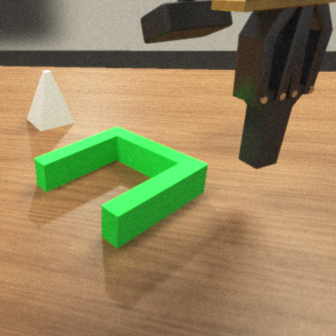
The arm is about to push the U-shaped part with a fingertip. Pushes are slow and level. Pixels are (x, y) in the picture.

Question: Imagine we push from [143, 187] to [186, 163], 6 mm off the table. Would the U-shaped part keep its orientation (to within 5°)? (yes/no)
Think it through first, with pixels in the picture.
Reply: In the picture, it goes mostly right.
The center of mass is at [126, 170]. Projected to the push's height, it's at [126, 177].
The push's line passes below the center of mass.
Pushing right, below the center of mass, turns it counterclockwise.
Answer: no
